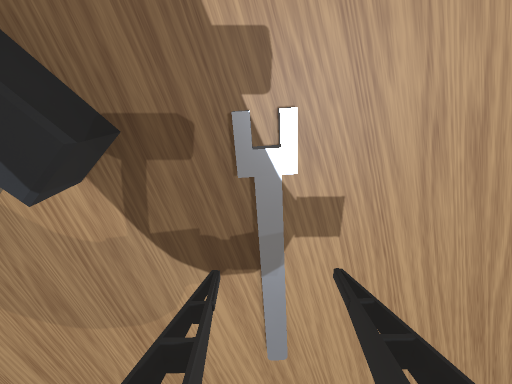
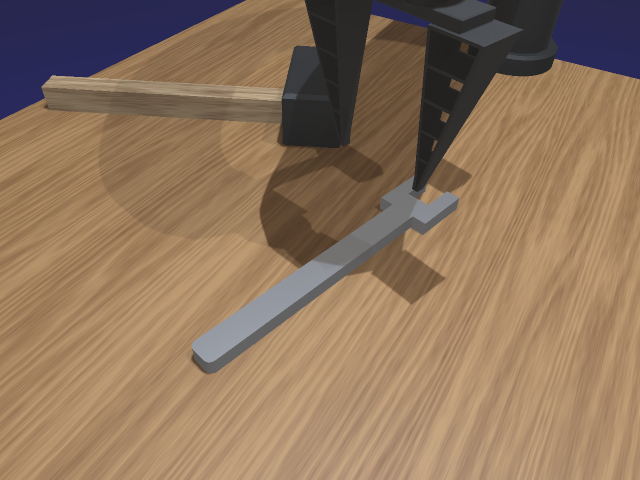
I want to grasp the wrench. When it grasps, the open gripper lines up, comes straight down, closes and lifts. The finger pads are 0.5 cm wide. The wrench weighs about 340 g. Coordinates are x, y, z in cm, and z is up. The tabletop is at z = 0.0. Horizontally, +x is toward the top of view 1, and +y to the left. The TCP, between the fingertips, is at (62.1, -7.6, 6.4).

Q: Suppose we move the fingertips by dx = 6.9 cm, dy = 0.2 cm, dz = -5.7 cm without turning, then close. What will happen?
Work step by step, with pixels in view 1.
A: Open fingertips: (223, 117) and (314, 116)
Their height above the table: 0.7 cm
Way in: clear.
The fingers overlap it by 0.3 cm from their tips.
Width at the pads: 3.8 cm
Once gripped, the pads press on it head-on.
Weight: about 340 g
Center of mass: (271, 245), 9.1 cm horizontally from the middle of where it's gripped
That's more twist than the pads can resist.
Answer: It swings in the fingers, since they grip too far from its center of mass.

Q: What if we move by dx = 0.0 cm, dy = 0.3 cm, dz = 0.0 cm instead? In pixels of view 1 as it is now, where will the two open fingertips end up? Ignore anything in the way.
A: (215, 275) and (327, 273)
